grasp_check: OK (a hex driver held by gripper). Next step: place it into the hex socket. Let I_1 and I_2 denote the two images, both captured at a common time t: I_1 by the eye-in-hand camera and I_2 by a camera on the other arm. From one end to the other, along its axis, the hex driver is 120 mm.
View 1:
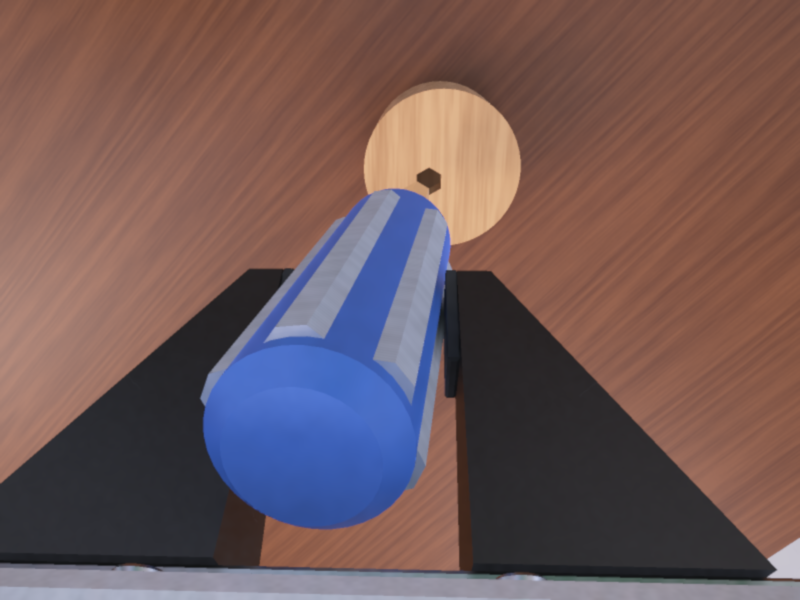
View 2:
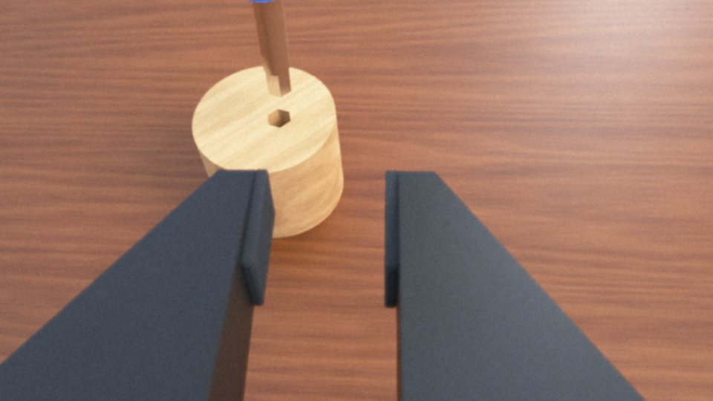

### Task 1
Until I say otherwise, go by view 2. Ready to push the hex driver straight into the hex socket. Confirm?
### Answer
No. Swing the hex driver's rear end 2° left and 5° to the far side, pivoting on its tip. Move the hex driver 2 mm left and 3 mm to the far side. Then push it straight in.
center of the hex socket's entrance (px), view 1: (428, 181)
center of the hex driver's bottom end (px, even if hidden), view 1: (416, 195)
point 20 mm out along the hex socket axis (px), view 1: (429, 196)
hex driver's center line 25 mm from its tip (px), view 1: (406, 218)
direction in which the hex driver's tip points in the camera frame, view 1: [0.12, -0.37, 0.92]
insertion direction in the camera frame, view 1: [0.03, -0.37, 0.93]
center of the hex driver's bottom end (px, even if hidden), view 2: (279, 88)
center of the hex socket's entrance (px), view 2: (278, 118)
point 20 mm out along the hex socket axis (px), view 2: (268, 72)
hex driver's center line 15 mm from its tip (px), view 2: (274, 53)
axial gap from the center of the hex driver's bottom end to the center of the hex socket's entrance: 16 mm
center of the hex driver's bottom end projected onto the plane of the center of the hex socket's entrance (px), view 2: (286, 123)
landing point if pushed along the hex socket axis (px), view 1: (416, 183)
